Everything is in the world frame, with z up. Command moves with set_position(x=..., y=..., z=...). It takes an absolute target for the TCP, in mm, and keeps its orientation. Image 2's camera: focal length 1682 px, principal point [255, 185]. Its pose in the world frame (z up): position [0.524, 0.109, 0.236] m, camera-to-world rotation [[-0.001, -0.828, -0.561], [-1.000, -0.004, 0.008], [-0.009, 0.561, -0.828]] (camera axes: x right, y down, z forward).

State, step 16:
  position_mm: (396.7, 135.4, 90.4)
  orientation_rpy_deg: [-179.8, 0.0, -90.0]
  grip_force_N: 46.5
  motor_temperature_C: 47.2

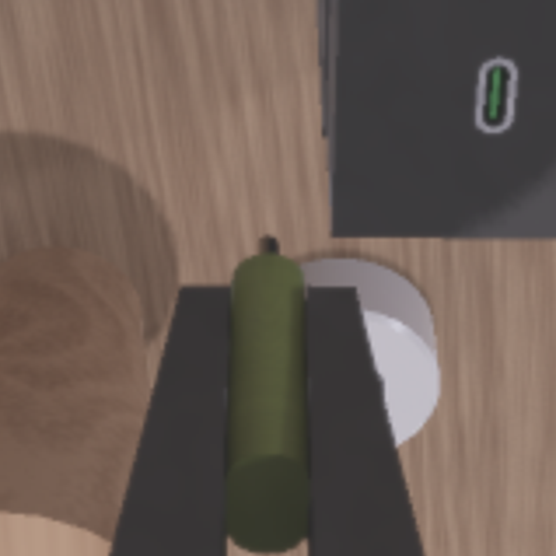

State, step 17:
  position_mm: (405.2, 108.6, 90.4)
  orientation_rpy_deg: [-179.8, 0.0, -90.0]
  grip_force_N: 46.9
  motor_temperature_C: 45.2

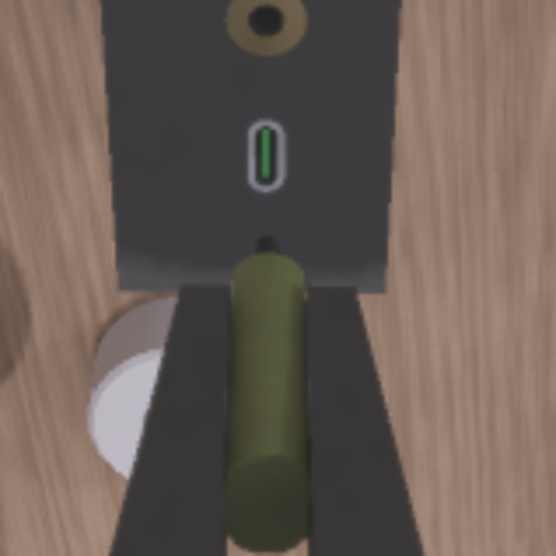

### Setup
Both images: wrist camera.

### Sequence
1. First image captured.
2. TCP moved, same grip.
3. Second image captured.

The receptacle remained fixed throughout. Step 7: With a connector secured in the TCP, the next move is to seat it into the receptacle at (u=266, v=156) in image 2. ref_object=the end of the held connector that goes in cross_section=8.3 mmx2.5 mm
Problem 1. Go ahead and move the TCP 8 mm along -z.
set_position(x=405.2, y=108.6, z=82.4)
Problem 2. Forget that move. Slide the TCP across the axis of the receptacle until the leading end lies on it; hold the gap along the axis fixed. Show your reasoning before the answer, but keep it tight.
Now at (405.2, 108.6, 90.4)
Move by (7.6, 0.3, 0.0)
x: 405.2 + 7.6 = 412.8
y: 108.6 + 0.3 = 108.9
z: 90.4 + 0.0 = 90.4
Final answer: set_position(x=412.8, y=108.9, z=90.4)
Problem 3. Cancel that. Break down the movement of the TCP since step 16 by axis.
(8.5, -26.8, 0.0)
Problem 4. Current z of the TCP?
90.4 mm
